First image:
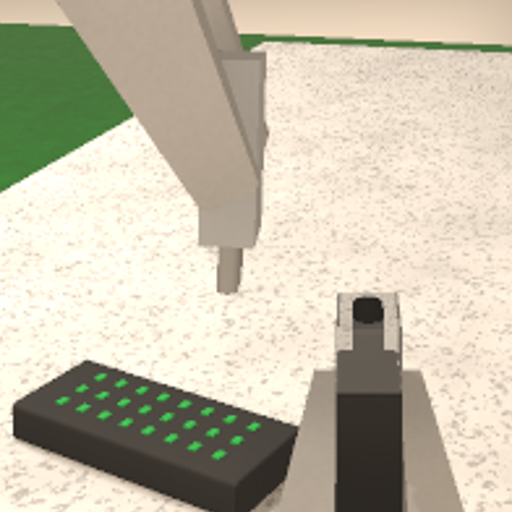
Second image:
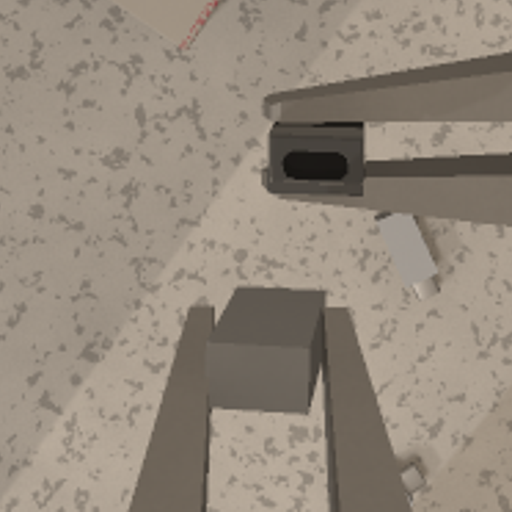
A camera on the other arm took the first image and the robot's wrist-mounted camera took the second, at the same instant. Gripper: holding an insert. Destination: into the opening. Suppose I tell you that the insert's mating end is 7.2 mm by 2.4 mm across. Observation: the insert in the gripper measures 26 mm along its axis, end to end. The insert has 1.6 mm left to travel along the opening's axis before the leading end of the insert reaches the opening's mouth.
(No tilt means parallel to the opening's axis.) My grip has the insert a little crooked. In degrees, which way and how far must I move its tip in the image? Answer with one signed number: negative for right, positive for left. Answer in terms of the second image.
2°
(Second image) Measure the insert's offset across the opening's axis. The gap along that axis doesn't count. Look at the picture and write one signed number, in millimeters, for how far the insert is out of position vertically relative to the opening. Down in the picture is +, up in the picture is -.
+16 mm
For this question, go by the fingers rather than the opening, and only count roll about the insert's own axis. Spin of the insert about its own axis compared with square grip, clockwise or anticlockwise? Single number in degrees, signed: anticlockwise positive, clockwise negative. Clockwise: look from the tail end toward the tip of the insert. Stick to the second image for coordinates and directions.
0
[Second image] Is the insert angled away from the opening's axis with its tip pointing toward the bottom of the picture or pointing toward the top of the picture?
down
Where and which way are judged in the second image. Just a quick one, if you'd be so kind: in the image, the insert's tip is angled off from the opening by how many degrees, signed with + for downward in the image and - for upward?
+2°
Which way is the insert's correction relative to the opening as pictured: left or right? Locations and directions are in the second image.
Right
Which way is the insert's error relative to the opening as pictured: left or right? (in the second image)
Left
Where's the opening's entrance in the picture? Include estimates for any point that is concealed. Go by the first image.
(368, 309)
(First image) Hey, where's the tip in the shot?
(229, 285)
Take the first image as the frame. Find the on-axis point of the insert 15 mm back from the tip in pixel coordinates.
(233, 154)
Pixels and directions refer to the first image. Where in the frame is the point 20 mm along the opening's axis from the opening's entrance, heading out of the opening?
(368, 132)
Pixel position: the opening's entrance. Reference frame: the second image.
(315, 165)
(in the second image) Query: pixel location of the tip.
(286, 301)
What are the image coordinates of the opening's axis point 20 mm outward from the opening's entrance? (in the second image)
(306, 204)
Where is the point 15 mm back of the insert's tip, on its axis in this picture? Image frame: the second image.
(271, 341)
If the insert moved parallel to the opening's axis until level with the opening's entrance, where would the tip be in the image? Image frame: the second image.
(287, 297)
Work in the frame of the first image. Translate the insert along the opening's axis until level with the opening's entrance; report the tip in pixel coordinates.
(229, 299)
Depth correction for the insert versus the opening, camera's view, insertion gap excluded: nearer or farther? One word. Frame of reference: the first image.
nearer
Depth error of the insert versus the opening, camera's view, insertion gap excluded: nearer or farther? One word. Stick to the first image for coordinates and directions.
farther
